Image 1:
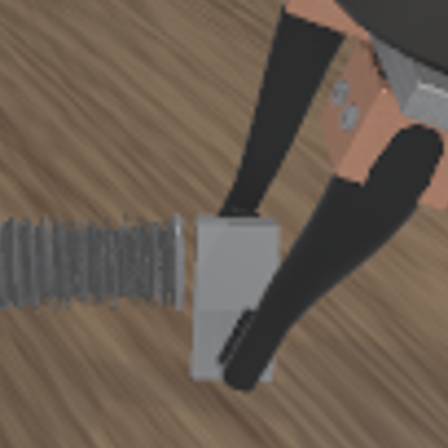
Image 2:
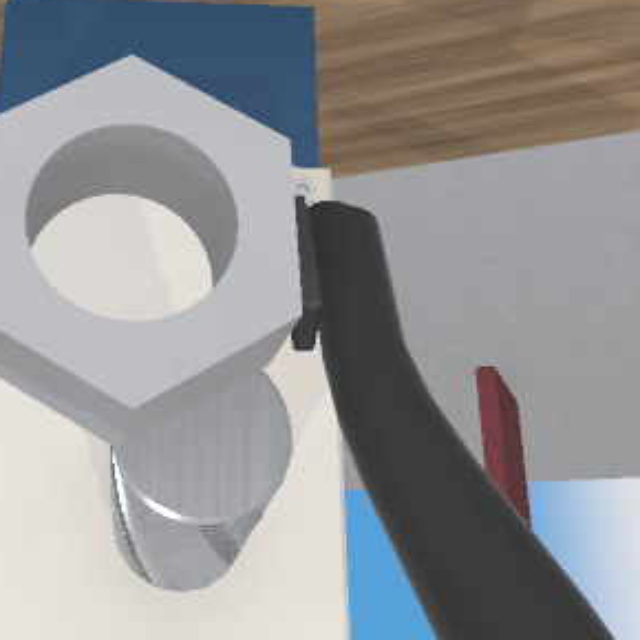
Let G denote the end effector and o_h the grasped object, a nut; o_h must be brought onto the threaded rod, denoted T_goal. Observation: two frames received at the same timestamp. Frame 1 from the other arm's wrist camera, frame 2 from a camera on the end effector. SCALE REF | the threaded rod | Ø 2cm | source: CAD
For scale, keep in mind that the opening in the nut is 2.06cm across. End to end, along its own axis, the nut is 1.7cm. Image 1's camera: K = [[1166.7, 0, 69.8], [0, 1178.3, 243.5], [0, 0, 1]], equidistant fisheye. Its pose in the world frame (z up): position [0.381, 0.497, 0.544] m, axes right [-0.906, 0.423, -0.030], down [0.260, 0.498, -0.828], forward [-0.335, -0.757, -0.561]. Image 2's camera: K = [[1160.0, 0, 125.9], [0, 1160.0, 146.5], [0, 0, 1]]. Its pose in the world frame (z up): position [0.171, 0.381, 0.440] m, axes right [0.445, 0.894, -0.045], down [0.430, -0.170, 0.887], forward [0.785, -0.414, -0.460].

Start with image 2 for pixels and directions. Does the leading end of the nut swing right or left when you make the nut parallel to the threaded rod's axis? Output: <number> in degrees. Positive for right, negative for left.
5

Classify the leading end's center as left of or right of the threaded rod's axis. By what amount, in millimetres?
left, 10 mm

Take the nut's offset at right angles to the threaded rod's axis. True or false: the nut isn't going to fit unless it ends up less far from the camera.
True
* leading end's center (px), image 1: [194, 294]
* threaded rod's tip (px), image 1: [181, 262]
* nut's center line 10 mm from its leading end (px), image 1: [240, 296]
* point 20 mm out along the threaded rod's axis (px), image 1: [280, 261]
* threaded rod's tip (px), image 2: [201, 429]
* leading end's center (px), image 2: [119, 279]
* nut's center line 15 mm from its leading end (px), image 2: [130, 226]
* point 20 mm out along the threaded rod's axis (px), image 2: [214, 375]
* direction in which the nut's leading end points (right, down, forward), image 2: [-0.08, 0.45, 0.89]
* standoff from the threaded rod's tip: 4 mm
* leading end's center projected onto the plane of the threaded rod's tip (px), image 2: [119, 291]
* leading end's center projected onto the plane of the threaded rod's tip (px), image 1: [177, 295]

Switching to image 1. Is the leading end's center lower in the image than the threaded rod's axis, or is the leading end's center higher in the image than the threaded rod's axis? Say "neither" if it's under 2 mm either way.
lower

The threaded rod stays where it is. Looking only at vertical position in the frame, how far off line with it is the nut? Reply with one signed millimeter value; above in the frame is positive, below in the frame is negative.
-7 mm
